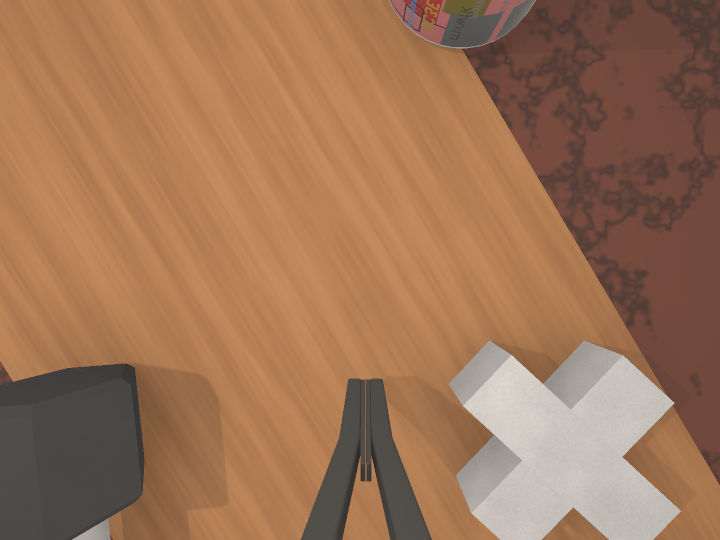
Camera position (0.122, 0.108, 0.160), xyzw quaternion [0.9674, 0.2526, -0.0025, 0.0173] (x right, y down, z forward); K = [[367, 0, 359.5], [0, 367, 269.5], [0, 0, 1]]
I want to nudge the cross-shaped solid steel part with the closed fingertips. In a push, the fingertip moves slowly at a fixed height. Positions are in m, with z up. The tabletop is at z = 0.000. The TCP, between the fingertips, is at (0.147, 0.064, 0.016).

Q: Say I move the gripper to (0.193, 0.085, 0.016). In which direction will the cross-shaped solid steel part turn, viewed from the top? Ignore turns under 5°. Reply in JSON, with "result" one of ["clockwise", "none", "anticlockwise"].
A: {"result": "clockwise"}

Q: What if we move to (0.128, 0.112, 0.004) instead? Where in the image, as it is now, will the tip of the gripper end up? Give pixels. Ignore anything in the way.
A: (380, 258)
